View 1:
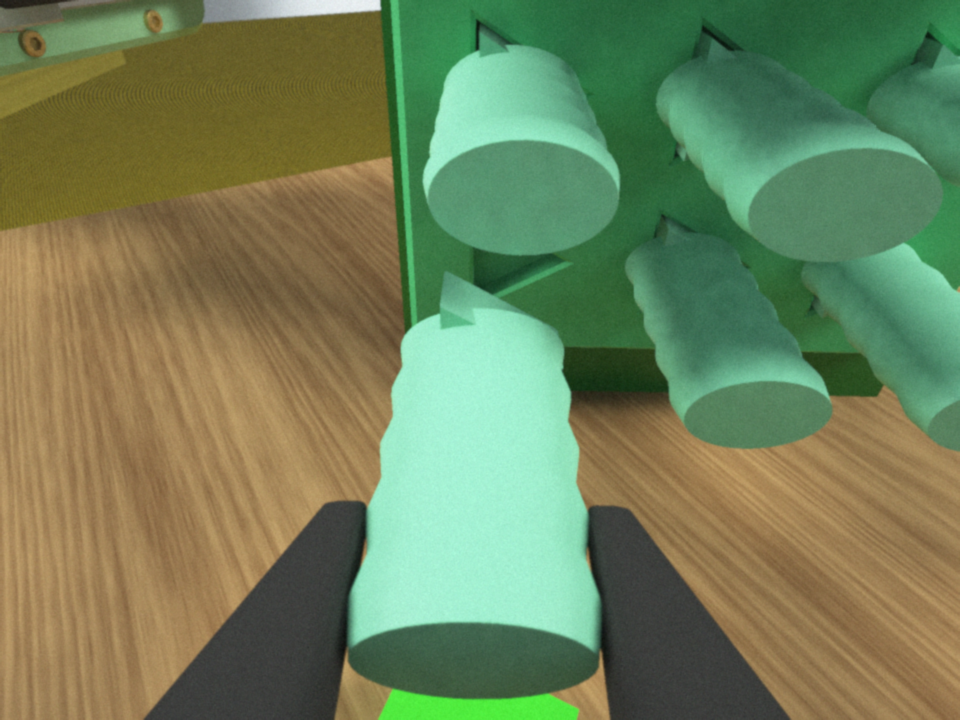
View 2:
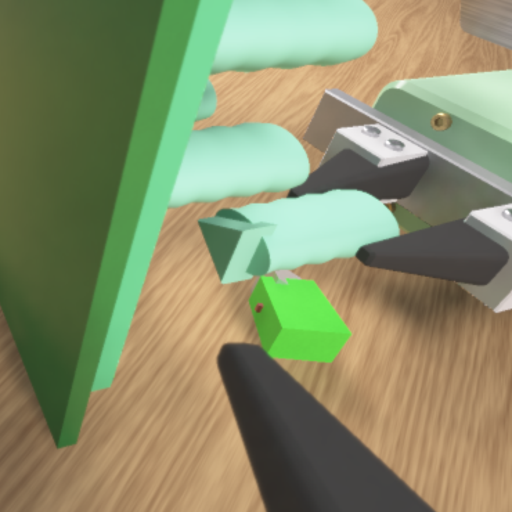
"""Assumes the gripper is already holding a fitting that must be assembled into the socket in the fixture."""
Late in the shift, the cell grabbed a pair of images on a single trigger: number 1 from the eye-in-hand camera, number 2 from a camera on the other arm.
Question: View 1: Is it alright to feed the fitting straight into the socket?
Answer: No. Move the fitting 3 mm right and 7 mm away from the camera. Then slide it straight in.
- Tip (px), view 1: (483, 325)
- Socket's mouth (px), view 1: (504, 261)
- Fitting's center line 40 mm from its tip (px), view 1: (475, 602)
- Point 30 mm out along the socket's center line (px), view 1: (508, 366)
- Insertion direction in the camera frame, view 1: [0.01, -0.62, 0.79]
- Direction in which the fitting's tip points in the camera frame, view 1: [0.01, -0.61, 0.79]
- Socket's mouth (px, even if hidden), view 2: (97, 274)
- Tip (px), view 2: (219, 244)
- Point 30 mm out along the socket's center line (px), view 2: (204, 255)
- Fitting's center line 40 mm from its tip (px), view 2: (350, 220)
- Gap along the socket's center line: 30 mm
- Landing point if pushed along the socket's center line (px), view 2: (109, 264)
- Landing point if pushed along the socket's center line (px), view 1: (484, 227)
